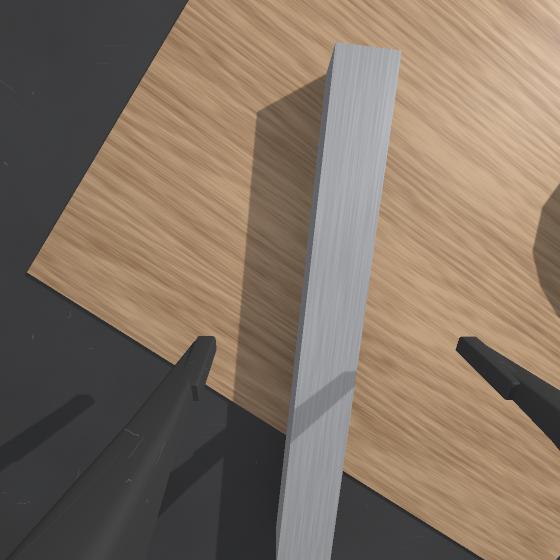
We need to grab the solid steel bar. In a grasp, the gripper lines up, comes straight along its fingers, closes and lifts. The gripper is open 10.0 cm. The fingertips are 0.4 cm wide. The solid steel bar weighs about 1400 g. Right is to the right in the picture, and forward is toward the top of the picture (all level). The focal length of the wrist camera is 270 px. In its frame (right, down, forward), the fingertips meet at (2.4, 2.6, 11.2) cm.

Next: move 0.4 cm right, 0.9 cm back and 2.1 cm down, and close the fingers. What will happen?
The fingers miss it, and close on air.

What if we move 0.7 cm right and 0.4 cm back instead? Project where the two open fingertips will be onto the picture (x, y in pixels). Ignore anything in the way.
(232, 351) and (471, 351)

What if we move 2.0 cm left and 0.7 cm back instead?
(167, 359) and (407, 359)
